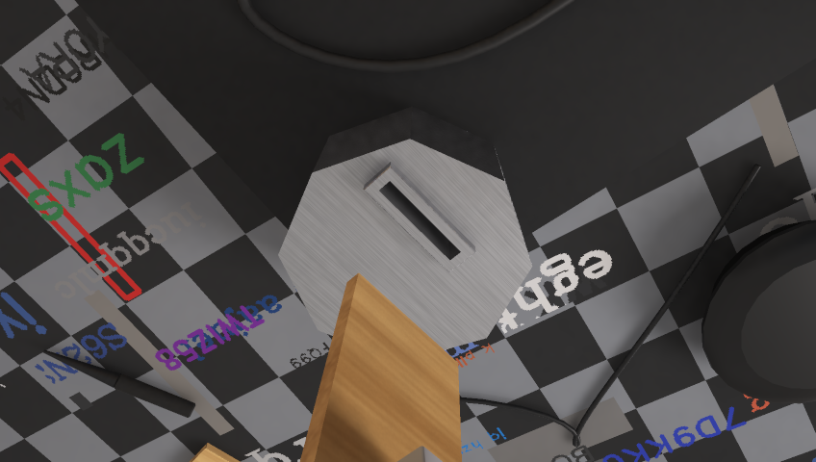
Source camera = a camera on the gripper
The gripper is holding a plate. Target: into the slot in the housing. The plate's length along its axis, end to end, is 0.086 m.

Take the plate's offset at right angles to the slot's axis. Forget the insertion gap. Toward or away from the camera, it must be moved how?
Away from the camera
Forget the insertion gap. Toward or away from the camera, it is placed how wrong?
Too much toward the camera
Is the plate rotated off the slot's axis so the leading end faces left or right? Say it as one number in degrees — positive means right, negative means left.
+1
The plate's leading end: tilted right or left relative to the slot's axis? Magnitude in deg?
1° right
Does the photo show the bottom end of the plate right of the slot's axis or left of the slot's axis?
Left
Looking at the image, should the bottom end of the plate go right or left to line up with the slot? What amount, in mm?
4.5 mm right
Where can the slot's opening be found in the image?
[420, 221]
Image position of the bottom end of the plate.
[404, 323]
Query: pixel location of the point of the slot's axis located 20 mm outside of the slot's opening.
[420, 243]
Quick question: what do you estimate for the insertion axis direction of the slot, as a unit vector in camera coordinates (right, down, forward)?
[0.02, -0.44, 0.90]
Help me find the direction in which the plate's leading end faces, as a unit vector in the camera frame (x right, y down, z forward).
[0.04, -0.44, 0.90]
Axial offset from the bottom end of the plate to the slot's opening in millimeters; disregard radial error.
82.2 mm
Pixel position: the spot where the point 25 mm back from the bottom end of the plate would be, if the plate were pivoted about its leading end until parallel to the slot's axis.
[401, 377]
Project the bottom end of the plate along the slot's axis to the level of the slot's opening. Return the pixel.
[410, 210]
